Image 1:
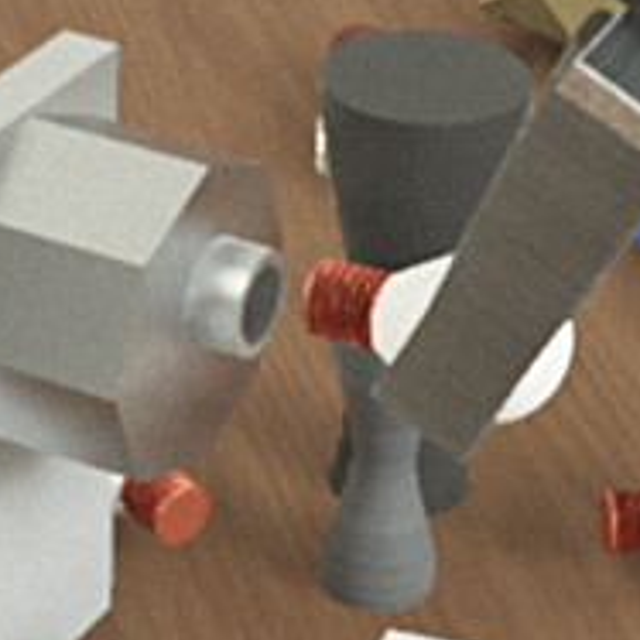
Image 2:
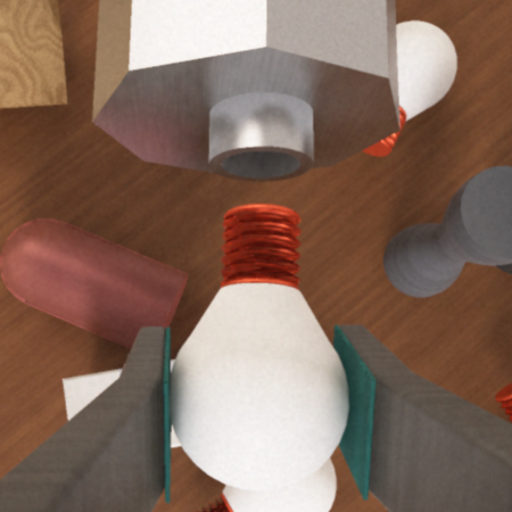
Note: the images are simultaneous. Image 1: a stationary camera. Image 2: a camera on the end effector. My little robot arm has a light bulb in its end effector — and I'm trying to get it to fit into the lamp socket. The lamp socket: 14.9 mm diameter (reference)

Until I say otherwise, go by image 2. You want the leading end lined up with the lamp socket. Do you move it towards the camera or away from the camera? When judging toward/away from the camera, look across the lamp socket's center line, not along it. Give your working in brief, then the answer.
Image 2: leading end at [261, 216], lamp socket at [260, 165]
Image 1: leading end at [319, 296], lamp socket at [261, 304]
Let g be the gap along the axis, d the offset away from image 2's camera, and s the offset to the right in image 2
s ≈ 0.2 mm
In image 2 it looks 9.0 mm out along the axis: 0.94 g + 0.34 d = 9.0
In image 1 it looks -4.2 mm across the axis (down is positive): 0.76 d - 0.64 s = -4.2
Solving: g = 11.5 mm, d = -5.4 mm
=> Away

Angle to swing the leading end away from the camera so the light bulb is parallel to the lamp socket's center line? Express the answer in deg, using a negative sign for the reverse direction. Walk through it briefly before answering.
If it were straight, the light bulb would be seen about 74° from end-on
It's seen about 70° from end-on
Its back end leans 74 - 70 = 4° towards the camera, so its leading end points away from the camera
=> -4

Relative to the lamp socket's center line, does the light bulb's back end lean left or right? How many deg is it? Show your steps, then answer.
Leading end at [261, 216]
30 mm back along its center line: [257, 386]
If it were straight, that would be at [260, 387]
The difference has a component of 3.5 px left
At about 5.99 px/mm, that's 3.5 / 5.99 = 0.6 mm
Its back end leans asin(0.6 / 30) = 1° that way, so its leading end points right
=> Left, 1°
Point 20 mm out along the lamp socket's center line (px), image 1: [363, 334]
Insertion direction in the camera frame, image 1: [-0.90, -0.25, 0.35]
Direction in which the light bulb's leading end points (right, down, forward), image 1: [-0.89, -0.20, 0.40]
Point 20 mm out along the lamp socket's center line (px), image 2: [260, 269]
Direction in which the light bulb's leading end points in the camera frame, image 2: [0.05, -0.96, 0.26]
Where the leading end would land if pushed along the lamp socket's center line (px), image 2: [262, 155]
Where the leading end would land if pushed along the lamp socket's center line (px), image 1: [261, 279]

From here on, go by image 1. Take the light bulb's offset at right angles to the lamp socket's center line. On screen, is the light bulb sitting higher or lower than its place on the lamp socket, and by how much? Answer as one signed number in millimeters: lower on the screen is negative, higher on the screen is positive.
+4.2 mm
